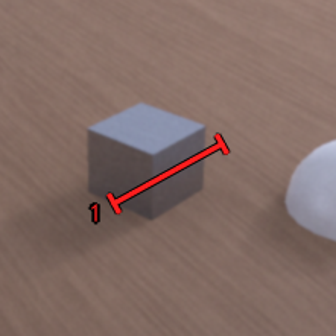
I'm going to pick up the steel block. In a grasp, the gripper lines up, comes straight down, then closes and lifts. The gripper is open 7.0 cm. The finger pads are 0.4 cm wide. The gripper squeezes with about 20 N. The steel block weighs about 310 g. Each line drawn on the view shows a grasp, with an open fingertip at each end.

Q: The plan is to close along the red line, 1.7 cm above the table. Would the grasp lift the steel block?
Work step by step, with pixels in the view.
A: Open fingertips: (114, 203) and (221, 144)
Way in: clear.
The fingers overlap it by 1.4 cm from their tips.
Width at the pads: 3.4 cm
Once gripped, the pads press on it head-on.
Weight: about 310 g
Center of mass: (146, 159), 1.8 cm horizontally from the middle of where it's gripped
The pads can hold that.
Answer: Yes
